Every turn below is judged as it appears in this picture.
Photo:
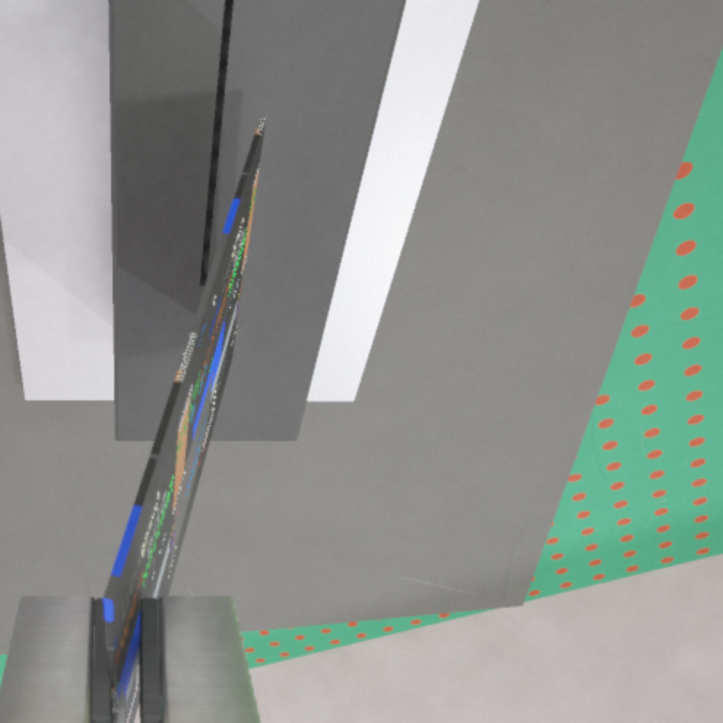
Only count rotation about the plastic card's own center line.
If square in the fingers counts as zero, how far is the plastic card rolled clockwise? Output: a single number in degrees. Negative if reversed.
-1
